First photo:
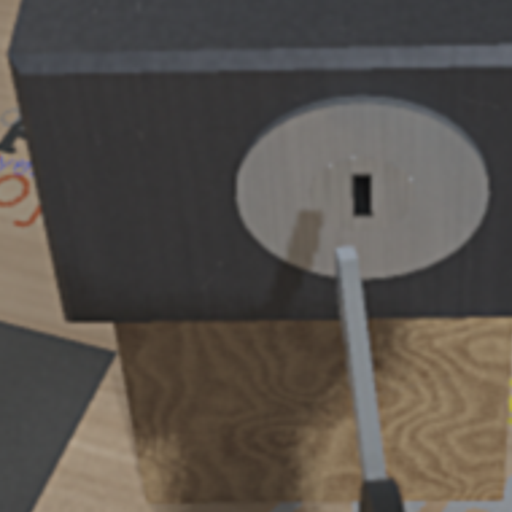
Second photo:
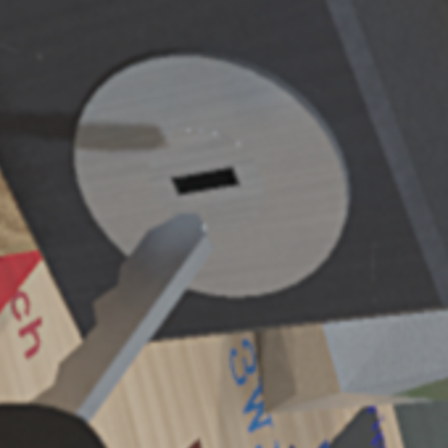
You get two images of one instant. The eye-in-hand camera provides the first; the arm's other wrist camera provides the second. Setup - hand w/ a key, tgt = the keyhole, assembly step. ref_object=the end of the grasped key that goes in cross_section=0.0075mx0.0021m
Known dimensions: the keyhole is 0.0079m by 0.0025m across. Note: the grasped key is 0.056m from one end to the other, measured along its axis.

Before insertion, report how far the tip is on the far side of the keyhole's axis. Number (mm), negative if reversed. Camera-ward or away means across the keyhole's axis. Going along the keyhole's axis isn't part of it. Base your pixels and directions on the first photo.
-3.8

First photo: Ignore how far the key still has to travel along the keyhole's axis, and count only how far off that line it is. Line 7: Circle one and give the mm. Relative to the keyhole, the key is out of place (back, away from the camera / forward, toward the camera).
Forward, toward the camera, 3.8 mm

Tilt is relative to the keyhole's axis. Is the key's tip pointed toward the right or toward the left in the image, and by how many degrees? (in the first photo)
Toward the left, 7°

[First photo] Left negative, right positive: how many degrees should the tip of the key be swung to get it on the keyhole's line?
7°

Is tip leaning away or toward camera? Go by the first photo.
toward

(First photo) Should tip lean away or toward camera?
away

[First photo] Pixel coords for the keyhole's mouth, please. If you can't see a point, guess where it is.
(362, 195)

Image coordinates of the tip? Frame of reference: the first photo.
(344, 251)

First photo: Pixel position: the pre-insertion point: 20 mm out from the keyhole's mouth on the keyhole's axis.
(363, 323)

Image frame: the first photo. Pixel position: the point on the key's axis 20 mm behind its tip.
(364, 414)

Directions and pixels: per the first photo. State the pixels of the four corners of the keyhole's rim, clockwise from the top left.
(351, 173), (371, 173), (372, 216), (353, 217)

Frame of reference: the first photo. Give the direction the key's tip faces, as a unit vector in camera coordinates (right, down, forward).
[-0.11, -0.78, 0.61]

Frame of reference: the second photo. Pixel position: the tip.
(193, 221)

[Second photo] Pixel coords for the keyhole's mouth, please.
(205, 181)

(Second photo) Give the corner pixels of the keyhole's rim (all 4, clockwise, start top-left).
(170, 177), (232, 166), (241, 185), (178, 195)

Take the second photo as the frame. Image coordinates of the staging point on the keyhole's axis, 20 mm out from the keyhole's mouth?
(144, 283)

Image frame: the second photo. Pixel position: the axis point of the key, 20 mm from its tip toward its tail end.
(95, 354)

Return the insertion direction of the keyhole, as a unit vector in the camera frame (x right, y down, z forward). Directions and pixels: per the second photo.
[0.43, -0.52, 0.74]

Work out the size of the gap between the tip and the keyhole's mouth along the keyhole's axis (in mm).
12.5

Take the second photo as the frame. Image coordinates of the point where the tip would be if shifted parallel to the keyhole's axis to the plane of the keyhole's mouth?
(229, 159)

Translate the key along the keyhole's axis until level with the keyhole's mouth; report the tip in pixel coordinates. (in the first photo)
(344, 174)

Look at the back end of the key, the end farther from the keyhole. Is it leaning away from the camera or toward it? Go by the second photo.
Away

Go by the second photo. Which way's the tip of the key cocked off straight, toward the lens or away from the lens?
Toward

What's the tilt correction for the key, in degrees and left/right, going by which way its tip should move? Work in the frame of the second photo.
5° left

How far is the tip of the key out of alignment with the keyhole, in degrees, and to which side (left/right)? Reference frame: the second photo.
5 degrees, right

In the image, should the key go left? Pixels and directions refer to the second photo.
Yes

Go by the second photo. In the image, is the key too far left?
No
